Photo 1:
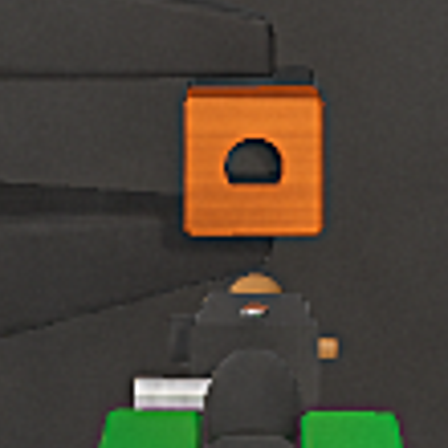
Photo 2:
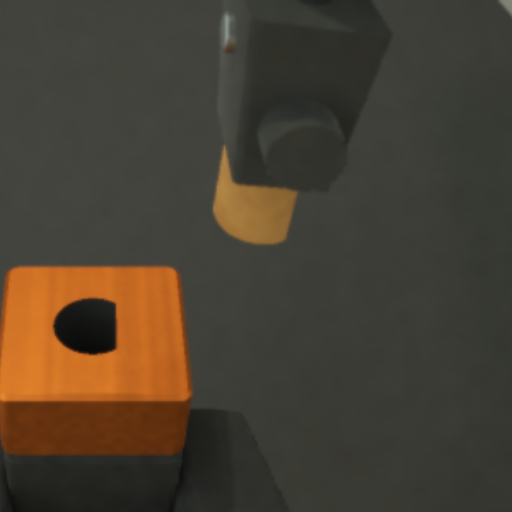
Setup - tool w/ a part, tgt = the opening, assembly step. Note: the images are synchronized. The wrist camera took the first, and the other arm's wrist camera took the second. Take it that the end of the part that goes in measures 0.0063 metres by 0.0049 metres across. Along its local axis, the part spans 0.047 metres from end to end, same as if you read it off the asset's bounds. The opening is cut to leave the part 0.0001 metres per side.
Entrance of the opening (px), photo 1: (254, 167)
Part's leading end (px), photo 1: (255, 303)
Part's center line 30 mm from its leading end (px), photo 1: (252, 415)
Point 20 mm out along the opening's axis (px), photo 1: (256, 210)
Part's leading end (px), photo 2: (255, 217)
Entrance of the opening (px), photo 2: (93, 325)
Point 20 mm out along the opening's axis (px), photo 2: (93, 112)
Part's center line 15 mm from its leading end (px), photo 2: (293, 35)
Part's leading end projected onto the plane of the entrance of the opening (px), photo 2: (235, 326)
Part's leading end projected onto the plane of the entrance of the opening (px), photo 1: (254, 273)

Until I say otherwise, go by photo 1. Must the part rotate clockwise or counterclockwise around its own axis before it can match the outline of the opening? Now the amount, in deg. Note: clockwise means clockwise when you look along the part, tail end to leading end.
Counterclockwise, 1 degree

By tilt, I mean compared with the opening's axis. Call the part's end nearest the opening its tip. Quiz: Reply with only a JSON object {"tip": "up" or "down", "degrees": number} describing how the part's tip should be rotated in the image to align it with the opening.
{"tip": "down", "degrees": 2}

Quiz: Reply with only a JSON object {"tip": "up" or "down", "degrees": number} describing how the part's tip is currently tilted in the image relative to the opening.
{"tip": "up", "degrees": 2}

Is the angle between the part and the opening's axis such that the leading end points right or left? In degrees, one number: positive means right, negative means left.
1

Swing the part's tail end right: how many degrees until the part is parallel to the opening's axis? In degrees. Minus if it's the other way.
1

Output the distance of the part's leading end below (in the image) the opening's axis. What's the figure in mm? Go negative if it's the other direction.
11.8

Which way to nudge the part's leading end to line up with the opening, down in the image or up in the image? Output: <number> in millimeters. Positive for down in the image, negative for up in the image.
-11.8

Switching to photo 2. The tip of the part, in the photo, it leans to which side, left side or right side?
left

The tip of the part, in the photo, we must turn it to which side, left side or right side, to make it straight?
right
